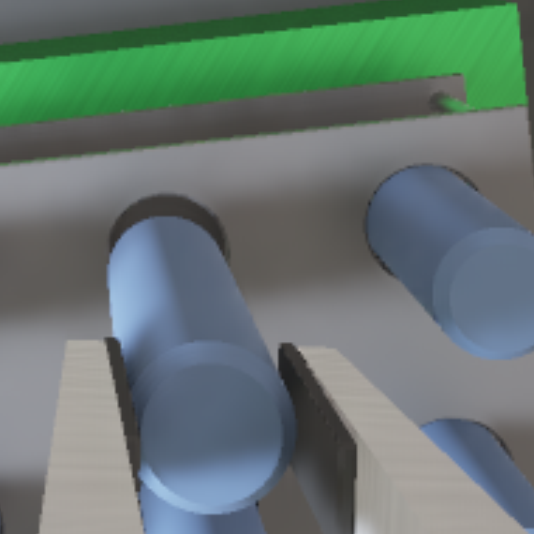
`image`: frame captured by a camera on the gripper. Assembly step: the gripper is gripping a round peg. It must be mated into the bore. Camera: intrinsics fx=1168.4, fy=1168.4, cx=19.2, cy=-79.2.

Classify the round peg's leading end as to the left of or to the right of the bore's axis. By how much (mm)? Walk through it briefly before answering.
Tip at (165, 271), bore at (167, 253)
Gap along the axis ≈ 7.2 mm
Pushed straight in, it lands at (161, 258)
Its miss has a component of 7.1 px left
Scale that way ≈ 5.39 px/mm
Offset = 7.1 / 5.39 = 1.3 mm
So: left, 1.3 mm
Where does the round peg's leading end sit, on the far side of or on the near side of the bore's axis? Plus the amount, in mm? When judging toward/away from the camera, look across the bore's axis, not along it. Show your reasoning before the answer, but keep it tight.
Tip at (165, 271), bore at (167, 253)
Gap along the axis ≈ 7.2 mm
Pushed straight in, it lands at (161, 258)
Its miss has a component of 2.8 px to the far side
Scale that way ≈ 5.31 px/mm
Offset = 2.8 / 5.31 = 0.5 mm
So: far side, 0.5 mm
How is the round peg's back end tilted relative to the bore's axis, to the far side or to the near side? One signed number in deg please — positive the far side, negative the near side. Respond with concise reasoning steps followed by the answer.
Tip at (165, 271)
50 mm back along its center line: (194, 374)
If it were straight, that would be at (204, 398)
The difference has a component of 25.3 px to the near side
At about 7.18 px/mm, that's 25.3 / 7.18 = 3.5 mm
Its back end leans asin(3.5 / 50) = 4° that way, so its tip points to the far side
So: -4
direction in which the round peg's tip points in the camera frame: [0.05, 0.02, 1.00]
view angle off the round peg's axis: 16°
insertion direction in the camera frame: [0.02, -0.05, 1.00]
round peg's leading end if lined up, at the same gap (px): (172, 267)
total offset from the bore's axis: 1.4 mm
